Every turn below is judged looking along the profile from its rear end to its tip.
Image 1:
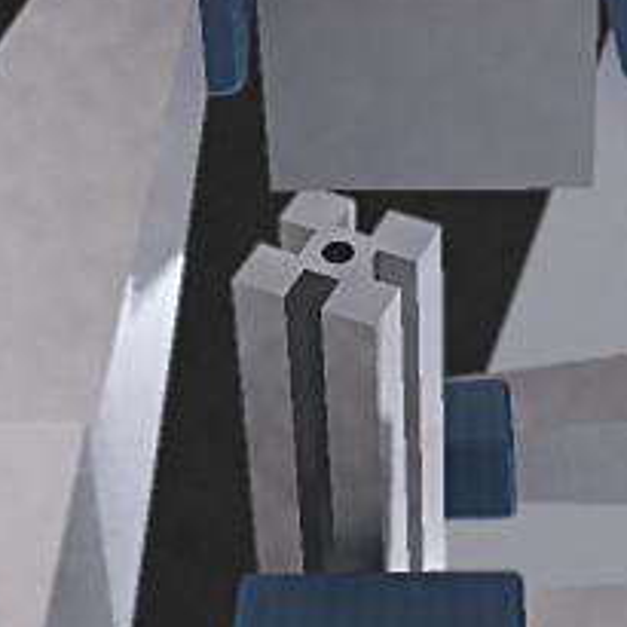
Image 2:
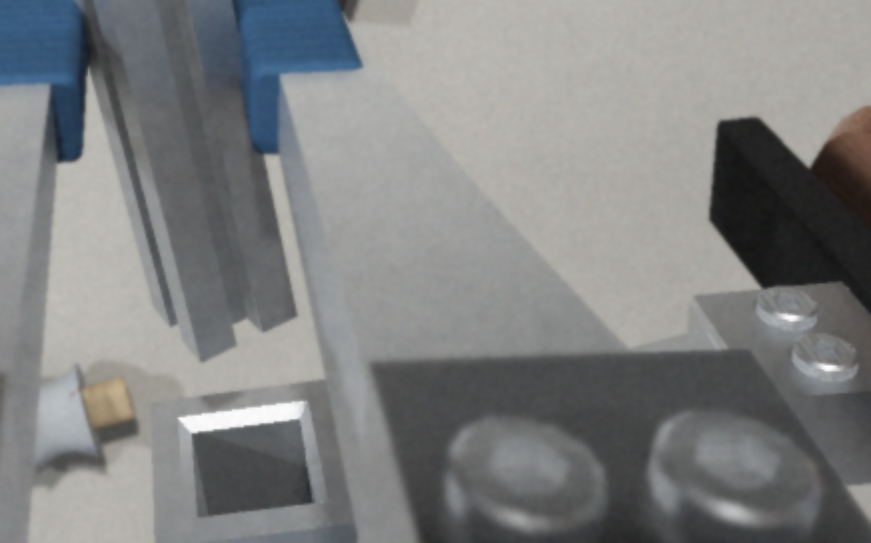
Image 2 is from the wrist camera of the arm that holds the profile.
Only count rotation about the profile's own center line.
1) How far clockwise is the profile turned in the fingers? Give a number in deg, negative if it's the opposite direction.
-24
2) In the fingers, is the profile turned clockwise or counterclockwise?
counterclockwise
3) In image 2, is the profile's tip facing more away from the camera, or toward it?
away
